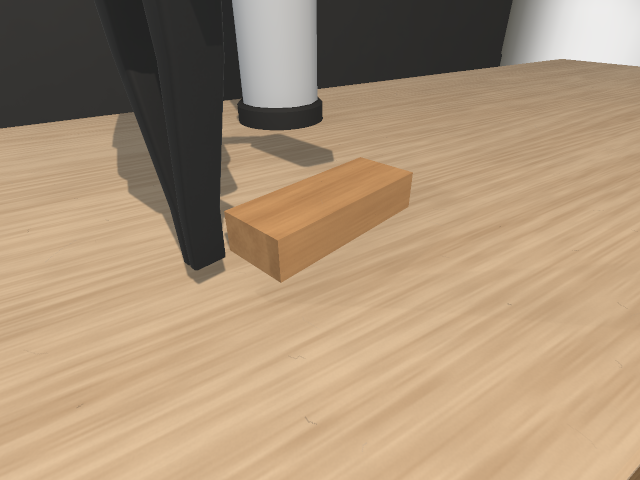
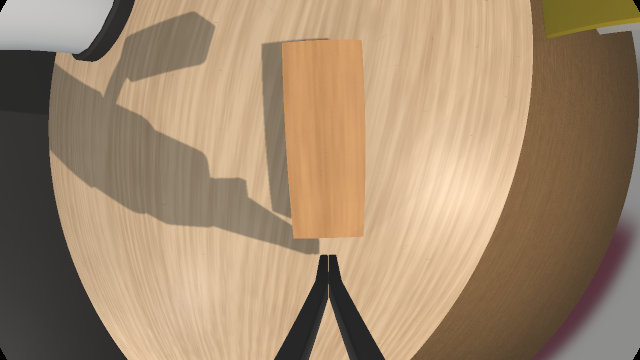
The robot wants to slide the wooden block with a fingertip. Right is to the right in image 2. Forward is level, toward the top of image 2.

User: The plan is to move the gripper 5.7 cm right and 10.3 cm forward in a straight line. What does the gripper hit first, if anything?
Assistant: The wooden block
